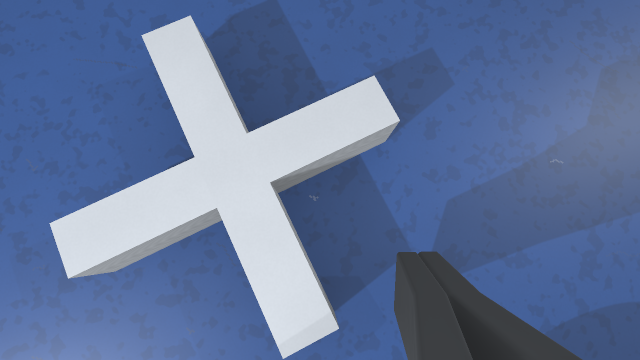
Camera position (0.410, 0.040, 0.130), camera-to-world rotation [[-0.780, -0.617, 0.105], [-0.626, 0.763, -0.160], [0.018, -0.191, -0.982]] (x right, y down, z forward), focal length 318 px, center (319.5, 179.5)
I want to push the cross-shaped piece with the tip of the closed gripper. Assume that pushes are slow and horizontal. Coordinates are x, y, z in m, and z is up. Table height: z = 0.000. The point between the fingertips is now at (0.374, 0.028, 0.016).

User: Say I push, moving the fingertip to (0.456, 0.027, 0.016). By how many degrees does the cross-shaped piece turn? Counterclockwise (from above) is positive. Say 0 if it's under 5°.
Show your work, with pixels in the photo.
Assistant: The push goes from (415, 282) to (237, 134).
In the photo, it goes mostly left.
The center of mass is at (240, 176).
The push's line passes above the center of mass.
Pushing left, above the center of mass, turns it counterclockwise.
Answer: 15

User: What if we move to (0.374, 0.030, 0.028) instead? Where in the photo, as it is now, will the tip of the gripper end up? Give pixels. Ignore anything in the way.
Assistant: (425, 290)

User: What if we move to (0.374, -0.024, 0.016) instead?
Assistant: (497, 167)
